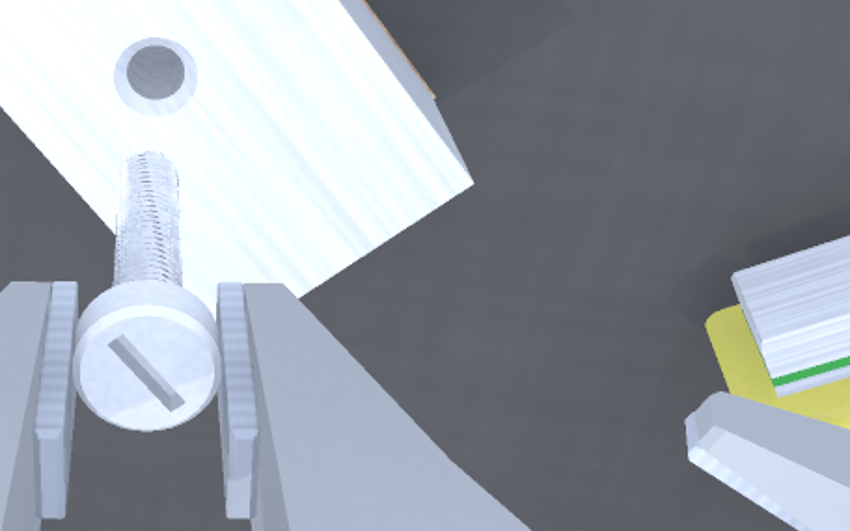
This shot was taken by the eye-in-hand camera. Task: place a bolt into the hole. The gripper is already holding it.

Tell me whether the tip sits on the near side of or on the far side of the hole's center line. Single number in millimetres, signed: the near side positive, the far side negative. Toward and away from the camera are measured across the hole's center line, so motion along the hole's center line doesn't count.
-2.7
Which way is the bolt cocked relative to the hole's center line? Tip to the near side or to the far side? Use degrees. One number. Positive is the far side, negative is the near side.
0
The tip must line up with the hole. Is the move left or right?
Right
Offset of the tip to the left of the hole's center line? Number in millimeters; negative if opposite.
0.8
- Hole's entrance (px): (155, 77)
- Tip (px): (148, 177)
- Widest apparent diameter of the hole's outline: 58 px
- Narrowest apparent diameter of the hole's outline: 54 px
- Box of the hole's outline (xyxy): [126, 49, 185, 104]
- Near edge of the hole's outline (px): (155, 49)
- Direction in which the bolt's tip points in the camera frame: [-0.02, -0.45, 0.89]
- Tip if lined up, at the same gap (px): (156, 152)
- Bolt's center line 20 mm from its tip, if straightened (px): (147, 276)
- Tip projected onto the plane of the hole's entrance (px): (148, 100)
